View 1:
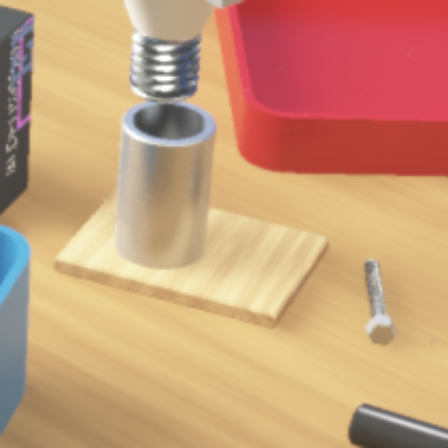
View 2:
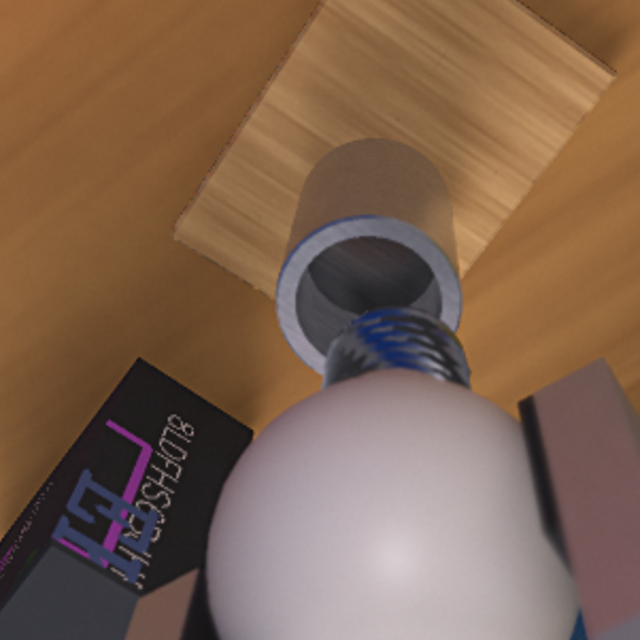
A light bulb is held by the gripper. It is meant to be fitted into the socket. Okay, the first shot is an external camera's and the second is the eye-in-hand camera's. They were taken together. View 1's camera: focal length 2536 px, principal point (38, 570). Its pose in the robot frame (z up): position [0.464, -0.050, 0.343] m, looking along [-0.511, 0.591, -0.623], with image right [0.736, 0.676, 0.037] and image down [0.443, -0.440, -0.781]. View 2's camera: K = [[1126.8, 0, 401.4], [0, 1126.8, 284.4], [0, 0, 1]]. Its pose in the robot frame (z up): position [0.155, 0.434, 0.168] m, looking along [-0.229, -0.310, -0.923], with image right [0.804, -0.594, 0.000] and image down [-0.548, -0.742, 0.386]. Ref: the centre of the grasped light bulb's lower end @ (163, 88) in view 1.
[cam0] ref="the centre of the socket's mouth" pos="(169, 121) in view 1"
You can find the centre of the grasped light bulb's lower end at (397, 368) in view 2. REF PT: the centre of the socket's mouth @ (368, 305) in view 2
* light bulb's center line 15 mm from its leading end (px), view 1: (167, 31)
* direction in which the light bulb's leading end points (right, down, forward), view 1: [-0.04, 0.78, 0.62]
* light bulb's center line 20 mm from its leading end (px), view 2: (396, 458)
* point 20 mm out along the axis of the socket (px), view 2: (363, 379)
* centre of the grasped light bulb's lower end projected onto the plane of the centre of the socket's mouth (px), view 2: (397, 328)
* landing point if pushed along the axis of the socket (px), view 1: (160, 129)

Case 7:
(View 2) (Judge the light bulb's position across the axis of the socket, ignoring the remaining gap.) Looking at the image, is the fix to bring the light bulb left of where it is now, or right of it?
The fix is to bring it left.

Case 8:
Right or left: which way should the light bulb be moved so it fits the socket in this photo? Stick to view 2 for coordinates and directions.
left

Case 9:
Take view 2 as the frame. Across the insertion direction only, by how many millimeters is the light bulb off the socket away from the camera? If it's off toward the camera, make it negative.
+3.0 mm

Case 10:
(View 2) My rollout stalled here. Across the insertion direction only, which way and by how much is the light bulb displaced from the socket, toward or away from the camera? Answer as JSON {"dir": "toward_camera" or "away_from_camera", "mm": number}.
{"dir": "away_from_camera", "mm": 3.0}

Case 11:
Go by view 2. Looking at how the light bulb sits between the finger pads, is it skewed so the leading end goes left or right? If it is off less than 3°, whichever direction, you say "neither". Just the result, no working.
neither
